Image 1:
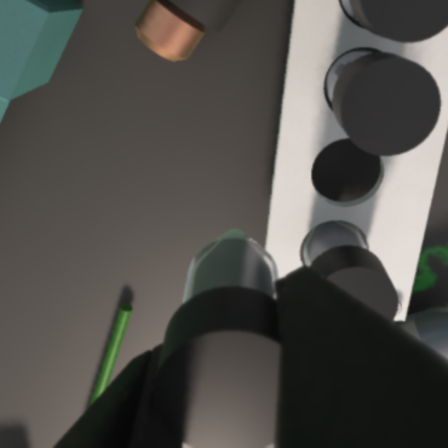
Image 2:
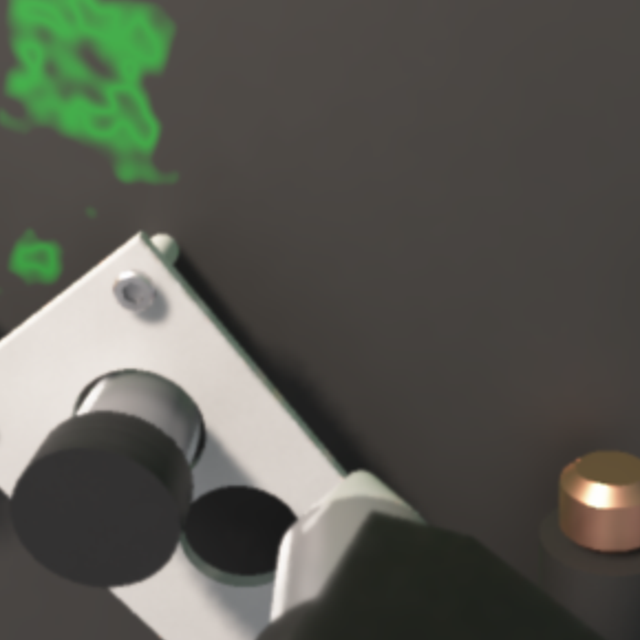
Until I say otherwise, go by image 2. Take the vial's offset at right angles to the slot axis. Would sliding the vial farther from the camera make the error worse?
No
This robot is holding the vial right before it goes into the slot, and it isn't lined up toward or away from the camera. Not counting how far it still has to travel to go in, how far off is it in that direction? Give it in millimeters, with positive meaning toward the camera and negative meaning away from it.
+28.4 mm
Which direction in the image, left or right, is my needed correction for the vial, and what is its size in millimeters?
Left, 16.6 mm
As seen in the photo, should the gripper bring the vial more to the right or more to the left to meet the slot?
It should bring it more to the left.
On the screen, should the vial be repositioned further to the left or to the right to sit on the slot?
It should be repositioned further to the left.
